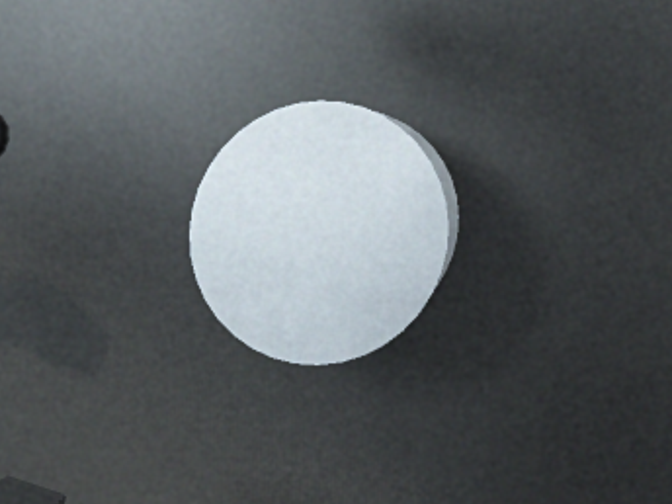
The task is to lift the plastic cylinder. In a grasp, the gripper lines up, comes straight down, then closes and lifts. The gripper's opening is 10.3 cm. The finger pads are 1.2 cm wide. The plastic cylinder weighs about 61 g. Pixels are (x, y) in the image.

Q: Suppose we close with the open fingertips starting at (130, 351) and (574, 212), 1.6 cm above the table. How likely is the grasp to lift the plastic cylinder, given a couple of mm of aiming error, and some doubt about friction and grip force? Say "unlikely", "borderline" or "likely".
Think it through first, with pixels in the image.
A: Way in: clear.
The fingers overlap it by 1.4 cm from their tips.
Width at the pads: 5.0 cm
Once gripped, the pads press on it about 20° from head-on.
Weight: about 61 g
Center of mass: (335, 224), 1.3 cm horizontally from the middle of where it's gripped
The pads can hold that.
Answer: likely
